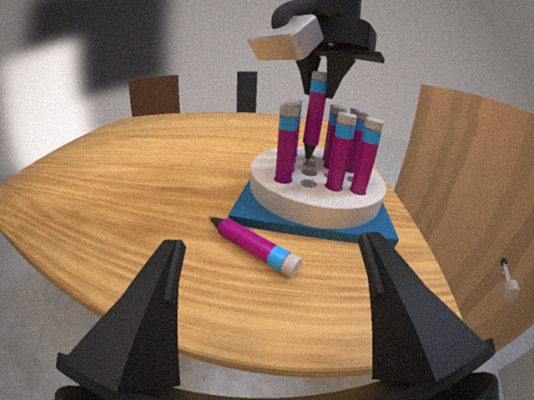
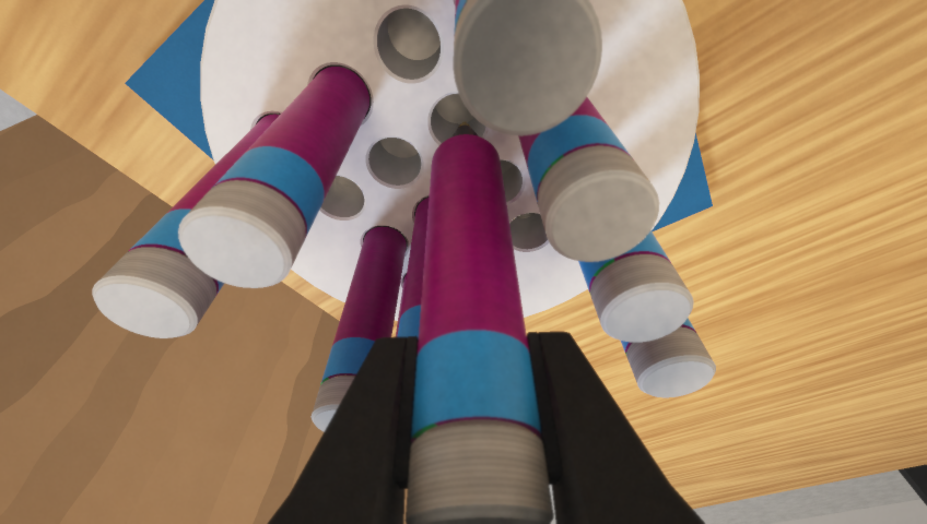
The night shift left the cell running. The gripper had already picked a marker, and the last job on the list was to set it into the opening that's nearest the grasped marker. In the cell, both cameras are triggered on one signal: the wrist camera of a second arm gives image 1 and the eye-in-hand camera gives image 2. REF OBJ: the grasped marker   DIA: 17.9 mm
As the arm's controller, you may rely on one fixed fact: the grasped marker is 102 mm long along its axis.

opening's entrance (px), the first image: x=309, y=172
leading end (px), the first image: x=307, y=162
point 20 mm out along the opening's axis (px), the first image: x=311, y=156
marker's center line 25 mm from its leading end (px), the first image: x=310, y=141
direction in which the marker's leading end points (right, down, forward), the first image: [-0.10, 0.87, 0.48]
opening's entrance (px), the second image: x=458, y=123
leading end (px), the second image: x=464, y=124
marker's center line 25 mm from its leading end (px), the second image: x=466, y=170
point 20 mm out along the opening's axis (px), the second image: x=458, y=149
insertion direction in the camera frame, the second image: [-0.01, -0.66, 0.75]
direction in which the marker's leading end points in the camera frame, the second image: [-0.02, -0.73, 0.69]
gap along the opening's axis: 13.3 mm
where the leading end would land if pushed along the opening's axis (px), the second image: x=463, y=108
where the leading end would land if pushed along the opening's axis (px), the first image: x=305, y=173
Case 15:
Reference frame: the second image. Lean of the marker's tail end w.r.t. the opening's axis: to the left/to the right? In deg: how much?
0 degrees
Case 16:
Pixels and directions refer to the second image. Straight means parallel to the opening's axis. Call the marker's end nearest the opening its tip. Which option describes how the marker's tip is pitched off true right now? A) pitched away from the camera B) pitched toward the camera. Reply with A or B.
B
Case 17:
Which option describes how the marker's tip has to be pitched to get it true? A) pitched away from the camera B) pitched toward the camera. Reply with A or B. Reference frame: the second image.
A
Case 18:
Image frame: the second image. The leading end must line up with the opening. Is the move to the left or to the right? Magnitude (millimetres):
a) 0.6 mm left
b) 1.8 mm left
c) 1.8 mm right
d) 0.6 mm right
b
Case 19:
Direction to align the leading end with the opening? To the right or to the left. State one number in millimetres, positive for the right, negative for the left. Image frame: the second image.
-1.8
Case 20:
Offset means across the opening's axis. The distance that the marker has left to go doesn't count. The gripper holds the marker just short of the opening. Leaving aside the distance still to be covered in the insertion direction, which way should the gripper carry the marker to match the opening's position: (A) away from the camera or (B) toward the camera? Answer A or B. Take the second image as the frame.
A
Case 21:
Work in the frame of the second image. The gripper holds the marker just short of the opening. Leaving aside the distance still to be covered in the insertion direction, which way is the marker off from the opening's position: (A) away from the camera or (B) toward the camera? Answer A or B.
B
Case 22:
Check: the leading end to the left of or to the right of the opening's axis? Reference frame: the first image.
left
